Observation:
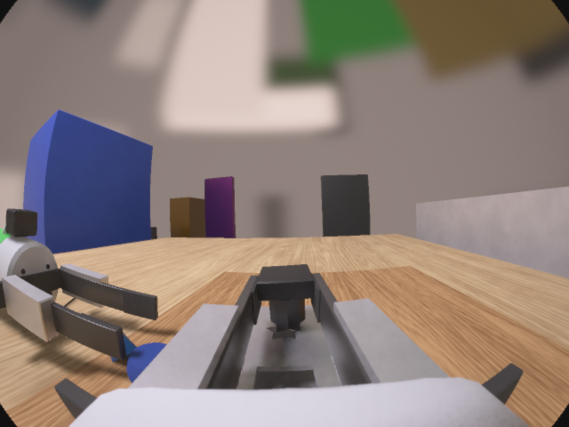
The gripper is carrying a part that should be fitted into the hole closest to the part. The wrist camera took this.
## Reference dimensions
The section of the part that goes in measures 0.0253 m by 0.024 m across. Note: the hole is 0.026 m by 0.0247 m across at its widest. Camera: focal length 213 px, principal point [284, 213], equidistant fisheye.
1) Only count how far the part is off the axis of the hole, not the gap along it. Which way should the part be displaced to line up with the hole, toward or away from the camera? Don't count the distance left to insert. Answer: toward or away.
toward
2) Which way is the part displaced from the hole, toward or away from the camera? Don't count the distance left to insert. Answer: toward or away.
away
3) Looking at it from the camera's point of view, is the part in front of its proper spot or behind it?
behind
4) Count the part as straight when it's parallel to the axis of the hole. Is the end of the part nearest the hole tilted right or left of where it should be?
right
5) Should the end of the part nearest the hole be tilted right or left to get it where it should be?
left
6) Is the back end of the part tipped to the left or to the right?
left
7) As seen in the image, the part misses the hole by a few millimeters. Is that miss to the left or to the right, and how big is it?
To the right, 2.6 mm
